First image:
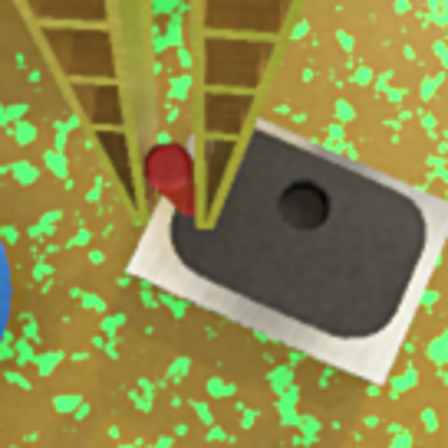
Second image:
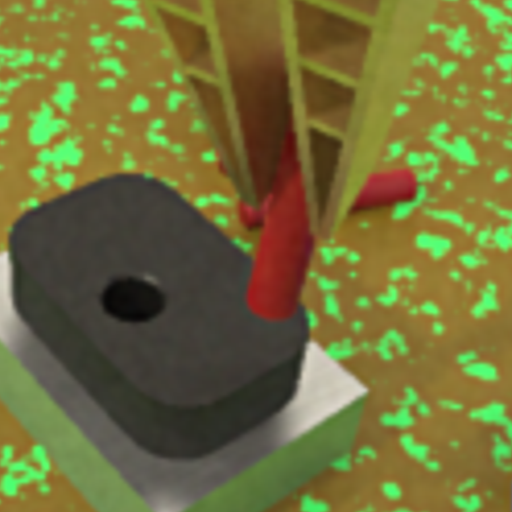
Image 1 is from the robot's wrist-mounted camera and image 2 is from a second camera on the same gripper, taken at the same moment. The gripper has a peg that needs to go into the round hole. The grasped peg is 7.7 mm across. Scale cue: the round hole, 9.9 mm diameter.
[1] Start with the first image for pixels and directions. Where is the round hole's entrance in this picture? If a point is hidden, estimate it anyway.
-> (304, 204)
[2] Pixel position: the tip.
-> (192, 196)
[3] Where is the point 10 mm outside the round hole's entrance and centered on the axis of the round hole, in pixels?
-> (308, 196)
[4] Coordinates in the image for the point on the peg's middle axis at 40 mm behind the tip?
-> (167, 165)
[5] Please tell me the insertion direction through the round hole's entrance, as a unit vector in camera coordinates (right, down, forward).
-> [-0.01, 0.18, 0.98]
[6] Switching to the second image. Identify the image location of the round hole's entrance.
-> (132, 297)
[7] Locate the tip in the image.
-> (271, 305)
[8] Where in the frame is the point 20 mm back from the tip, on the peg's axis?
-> (298, 201)
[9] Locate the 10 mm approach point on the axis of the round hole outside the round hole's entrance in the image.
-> (135, 250)
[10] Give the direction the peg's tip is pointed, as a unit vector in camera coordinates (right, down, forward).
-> [-0.25, 0.78, 0.57]
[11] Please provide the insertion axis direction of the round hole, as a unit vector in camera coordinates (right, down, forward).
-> [-0.20, 0.77, 0.61]
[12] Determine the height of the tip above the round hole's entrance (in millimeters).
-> 10.1 mm
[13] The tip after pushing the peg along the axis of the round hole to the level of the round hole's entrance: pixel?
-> (263, 351)
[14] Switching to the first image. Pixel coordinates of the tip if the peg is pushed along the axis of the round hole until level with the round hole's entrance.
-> (194, 204)
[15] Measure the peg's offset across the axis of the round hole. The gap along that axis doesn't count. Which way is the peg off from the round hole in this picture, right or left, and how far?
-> Left, 22.5 mm
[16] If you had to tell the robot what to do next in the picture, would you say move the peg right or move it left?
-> I'd say move it right.
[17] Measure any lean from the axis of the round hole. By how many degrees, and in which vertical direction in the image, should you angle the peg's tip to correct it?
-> 3° down
